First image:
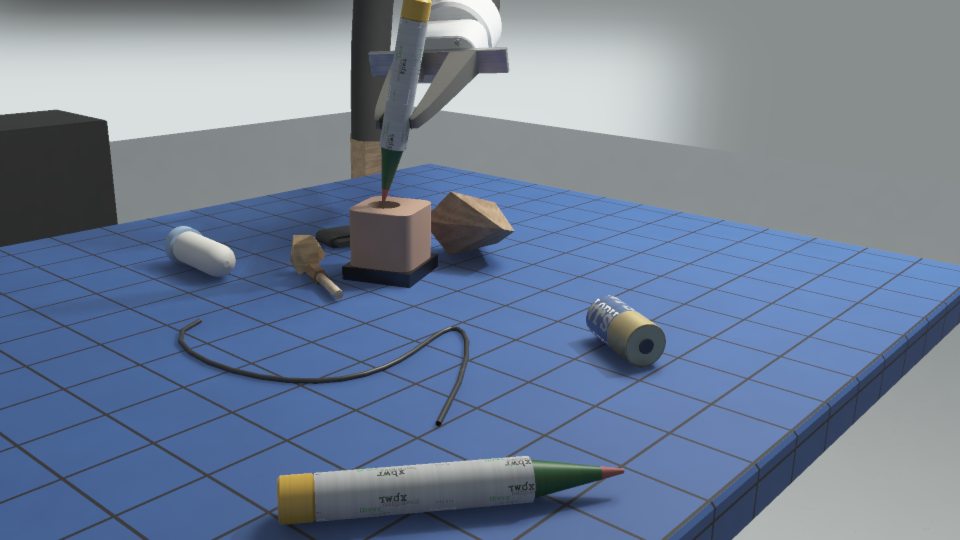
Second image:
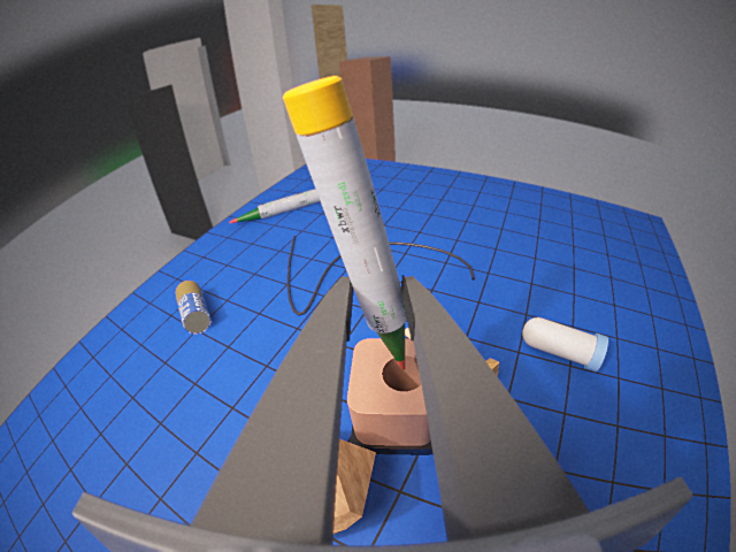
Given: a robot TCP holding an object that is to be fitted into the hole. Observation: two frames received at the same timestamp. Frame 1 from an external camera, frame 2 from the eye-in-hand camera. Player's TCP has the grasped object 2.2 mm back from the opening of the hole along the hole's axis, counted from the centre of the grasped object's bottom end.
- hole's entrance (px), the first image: (384, 204)
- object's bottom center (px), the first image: (383, 202)
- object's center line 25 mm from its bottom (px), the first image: (389, 168)
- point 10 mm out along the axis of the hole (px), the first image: (383, 191)
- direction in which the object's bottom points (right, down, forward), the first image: [-0.20, 0.92, 0.34]
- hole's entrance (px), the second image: (403, 373)
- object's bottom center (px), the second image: (403, 368)
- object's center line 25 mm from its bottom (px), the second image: (394, 339)
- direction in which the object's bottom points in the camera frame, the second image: [0.25, 0.75, 0.61]
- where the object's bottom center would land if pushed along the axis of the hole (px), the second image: (403, 370)
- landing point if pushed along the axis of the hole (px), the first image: (383, 205)
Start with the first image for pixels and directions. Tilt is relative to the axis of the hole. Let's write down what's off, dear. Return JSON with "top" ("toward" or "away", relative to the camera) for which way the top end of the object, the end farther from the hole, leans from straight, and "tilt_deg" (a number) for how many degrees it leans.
{"top": "toward", "tilt_deg": 4}
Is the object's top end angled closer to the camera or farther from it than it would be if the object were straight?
It's angled closer to the camera.
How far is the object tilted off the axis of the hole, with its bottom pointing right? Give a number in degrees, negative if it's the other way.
-10
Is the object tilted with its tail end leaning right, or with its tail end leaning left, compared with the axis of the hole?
right
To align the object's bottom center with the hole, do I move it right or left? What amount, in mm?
0.5 mm right
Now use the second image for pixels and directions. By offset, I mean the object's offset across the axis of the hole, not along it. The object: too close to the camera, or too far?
Too far
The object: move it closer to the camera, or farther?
Closer
